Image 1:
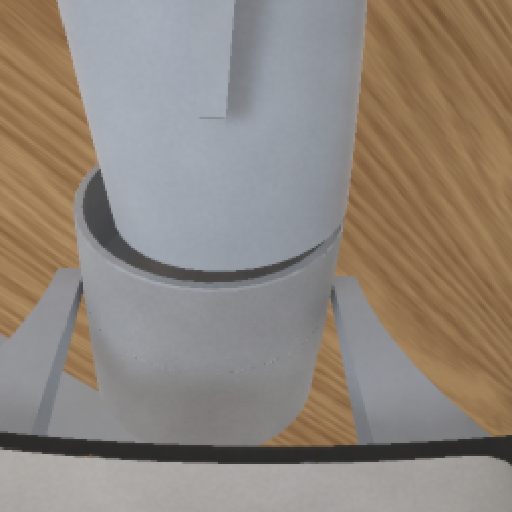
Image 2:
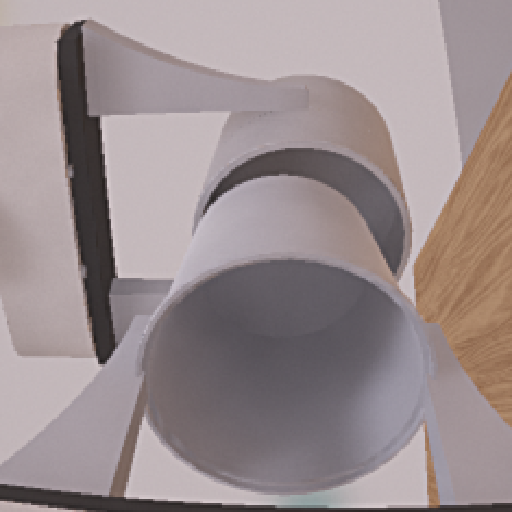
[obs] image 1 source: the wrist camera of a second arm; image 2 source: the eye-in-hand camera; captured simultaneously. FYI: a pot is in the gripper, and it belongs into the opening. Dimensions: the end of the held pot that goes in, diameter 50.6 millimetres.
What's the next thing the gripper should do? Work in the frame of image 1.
Tilt the pot's rear end 6 degrees right and 3 degrees towards the camera, pivoting on its leading end. Shift the pot 5 mm left and 5 mm away from the camera. Then slide it straight in.
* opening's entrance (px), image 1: [209, 196]
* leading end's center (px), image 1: [229, 198]
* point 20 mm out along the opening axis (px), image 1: [211, 118]
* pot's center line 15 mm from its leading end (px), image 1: [225, 136]
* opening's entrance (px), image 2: [301, 242]
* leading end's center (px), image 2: [282, 261]
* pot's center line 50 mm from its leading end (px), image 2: [286, 364]
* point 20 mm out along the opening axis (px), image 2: [299, 282]
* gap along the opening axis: 3 mm
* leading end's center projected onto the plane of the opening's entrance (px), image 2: [282, 255]
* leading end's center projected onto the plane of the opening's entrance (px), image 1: [229, 210]
